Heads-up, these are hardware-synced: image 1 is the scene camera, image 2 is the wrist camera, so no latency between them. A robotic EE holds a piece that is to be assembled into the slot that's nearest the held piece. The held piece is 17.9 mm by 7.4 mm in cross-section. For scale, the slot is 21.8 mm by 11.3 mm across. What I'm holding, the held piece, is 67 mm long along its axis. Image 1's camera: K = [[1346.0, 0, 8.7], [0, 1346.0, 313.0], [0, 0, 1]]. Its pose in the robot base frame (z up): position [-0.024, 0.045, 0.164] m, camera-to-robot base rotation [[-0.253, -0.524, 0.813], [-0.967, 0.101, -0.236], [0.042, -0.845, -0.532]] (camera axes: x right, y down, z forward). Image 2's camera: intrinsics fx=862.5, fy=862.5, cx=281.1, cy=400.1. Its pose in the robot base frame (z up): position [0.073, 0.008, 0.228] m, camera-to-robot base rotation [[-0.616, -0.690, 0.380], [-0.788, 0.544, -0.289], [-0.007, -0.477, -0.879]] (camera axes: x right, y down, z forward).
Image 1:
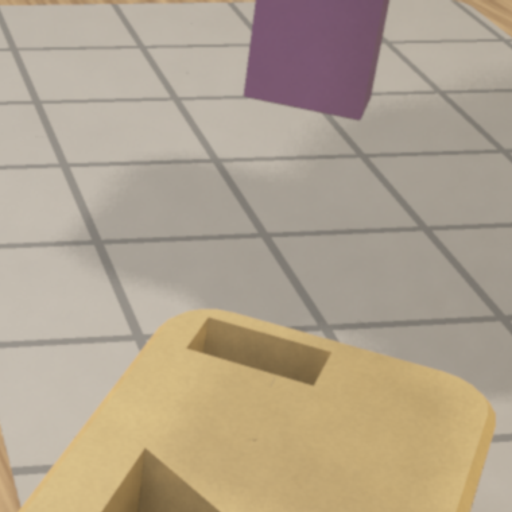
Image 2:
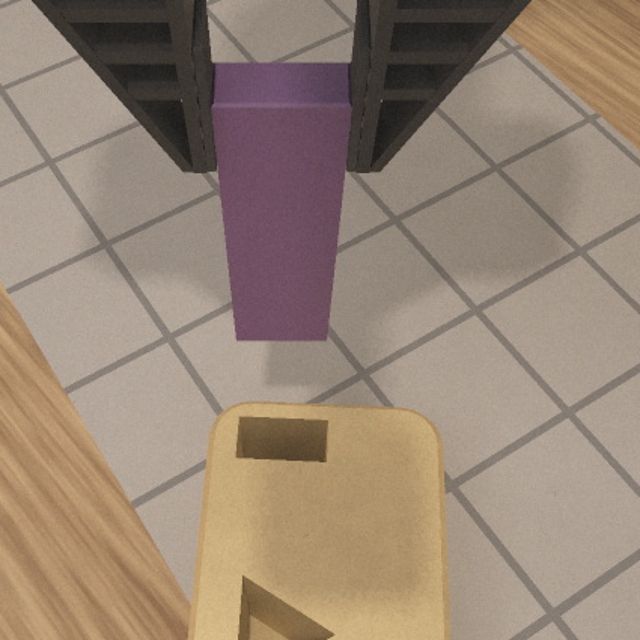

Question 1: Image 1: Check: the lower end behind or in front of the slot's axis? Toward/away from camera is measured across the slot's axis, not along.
Behind
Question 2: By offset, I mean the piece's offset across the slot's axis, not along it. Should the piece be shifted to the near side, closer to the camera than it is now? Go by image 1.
Yes
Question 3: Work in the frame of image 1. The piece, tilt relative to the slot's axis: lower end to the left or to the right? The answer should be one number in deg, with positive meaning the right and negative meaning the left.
+1
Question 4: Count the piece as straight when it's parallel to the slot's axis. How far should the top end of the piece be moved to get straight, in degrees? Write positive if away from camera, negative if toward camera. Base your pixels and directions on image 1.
+6°
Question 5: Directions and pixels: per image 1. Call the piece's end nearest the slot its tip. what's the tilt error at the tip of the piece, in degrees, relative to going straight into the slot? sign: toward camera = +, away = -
-6°
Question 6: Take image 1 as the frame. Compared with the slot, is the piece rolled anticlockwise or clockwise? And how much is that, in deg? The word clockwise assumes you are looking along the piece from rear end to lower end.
3 degrees anticlockwise
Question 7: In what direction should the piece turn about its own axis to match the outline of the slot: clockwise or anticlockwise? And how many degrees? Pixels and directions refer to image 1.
3 degrees clockwise
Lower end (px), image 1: (306, 99)
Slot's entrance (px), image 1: (259, 350)
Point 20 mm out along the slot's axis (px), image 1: (276, 245)
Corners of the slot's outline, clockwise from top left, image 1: (208, 317), (331, 352), (313, 386), (185, 348)
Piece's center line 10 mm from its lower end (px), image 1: (316, 39)
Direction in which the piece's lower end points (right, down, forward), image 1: [-0.01, 0.79, 0.61]
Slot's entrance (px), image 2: (282, 438)
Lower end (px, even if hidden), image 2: (281, 325)
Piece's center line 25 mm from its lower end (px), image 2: (281, 258)
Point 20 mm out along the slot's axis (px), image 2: (281, 399)
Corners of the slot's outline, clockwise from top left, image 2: (239, 416), (328, 420), (326, 462), (235, 458)
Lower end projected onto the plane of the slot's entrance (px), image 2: (282, 424)
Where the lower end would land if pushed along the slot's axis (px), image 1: (265, 338)
